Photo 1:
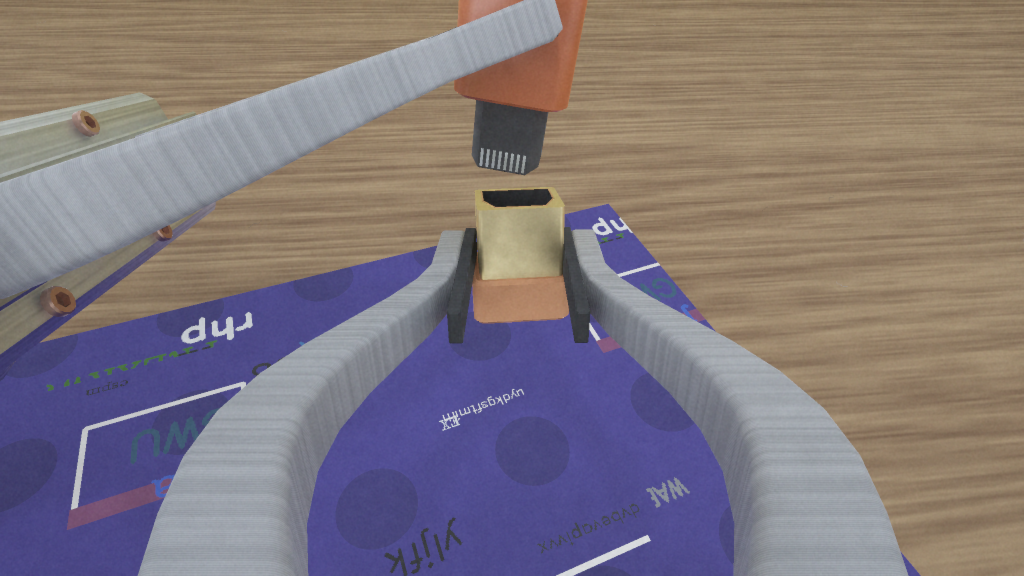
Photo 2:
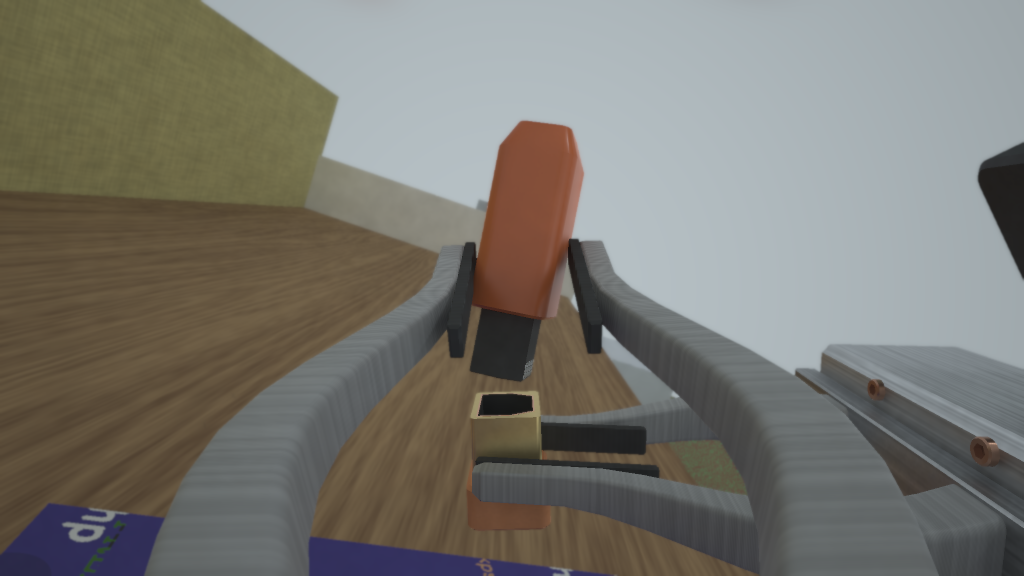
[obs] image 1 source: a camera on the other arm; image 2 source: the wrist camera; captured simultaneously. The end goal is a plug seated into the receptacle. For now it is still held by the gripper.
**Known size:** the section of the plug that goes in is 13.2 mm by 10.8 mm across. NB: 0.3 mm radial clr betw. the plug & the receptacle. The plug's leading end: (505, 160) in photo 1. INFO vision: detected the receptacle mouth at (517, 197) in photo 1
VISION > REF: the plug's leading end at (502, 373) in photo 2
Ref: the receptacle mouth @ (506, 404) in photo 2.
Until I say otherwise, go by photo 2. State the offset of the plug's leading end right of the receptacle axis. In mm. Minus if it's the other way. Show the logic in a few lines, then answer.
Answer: Tip at (502, 373), receptacle at (506, 404)
Gap along the axis ≈ 7.5 mm
Pushed straight in, it lands at (503, 407)
Its miss has a component of 3.2 px left
Scale that way ≈ 4.6 px/mm
Offset = 3.2 / 4.6 = 0.7 mm
Final answer: -0.7

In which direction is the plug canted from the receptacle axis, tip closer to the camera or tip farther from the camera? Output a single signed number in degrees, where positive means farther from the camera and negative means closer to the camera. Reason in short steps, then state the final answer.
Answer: If it were straight, the plug would be seen about 74° from end-on
It's seen about 80° from end-on
Its back end leans 80 - 74 = 6° farther from the camera, so its tip points closer to the camera
Final answer: -6

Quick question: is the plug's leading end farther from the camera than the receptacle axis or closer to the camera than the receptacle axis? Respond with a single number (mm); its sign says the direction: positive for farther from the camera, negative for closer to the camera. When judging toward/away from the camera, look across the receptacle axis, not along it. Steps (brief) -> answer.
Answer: Photo 2: tip at (502, 373), receptacle at (506, 404)
Photo 1: tip at (505, 160), receptacle at (517, 197)
Let g be the gap along the axis, d the offset away from photo 2's camera, and s the offset to the right in photo 2
s ≈ -0.7 mm
In photo 2 it looks 6.4 mm out along the axis: 0.94 g + 0.33 d = 6.4
In photo 1 it looks -2.3 mm across the axis (right is positive): 0.99 d + 0.14 s = -2.3
Solving: g = 7.6 mm, d = -2.2 mm
Final answer: -2.2

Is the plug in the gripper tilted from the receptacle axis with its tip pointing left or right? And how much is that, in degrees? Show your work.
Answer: Tip at (502, 373)
50 mm back along its center line: (547, 143)
If it were straight, that would be at (492, 133)
The difference has a component of 54.8 px right
At about 4.82 px/mm, that's 54.8 / 4.82 = 11.4 mm
Its back end leans asin(11.4 / 50) = 13° that way, so its tip points left
Final answer: 13° left

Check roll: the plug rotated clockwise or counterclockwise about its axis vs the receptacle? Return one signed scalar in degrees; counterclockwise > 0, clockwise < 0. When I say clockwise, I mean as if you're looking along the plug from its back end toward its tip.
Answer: -13

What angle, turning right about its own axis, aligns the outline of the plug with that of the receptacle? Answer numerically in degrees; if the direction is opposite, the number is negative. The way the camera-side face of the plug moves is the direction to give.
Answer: 13
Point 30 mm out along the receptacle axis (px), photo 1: (516, 33)
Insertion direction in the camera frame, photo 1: [0.01, 0.90, 0.44]
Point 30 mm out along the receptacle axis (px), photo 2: (501, 267)
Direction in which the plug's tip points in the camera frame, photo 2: [-0.19, 0.98, 0.01]
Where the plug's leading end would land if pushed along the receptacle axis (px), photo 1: (506, 197)

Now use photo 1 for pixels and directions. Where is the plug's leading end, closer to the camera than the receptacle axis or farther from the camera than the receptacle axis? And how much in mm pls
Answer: 0.4 mm farther

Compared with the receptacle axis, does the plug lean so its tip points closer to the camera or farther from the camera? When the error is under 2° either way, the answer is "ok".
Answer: Farther

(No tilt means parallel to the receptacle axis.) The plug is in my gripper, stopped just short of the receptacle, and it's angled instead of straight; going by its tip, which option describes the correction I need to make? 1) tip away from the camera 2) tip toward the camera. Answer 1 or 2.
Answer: 2
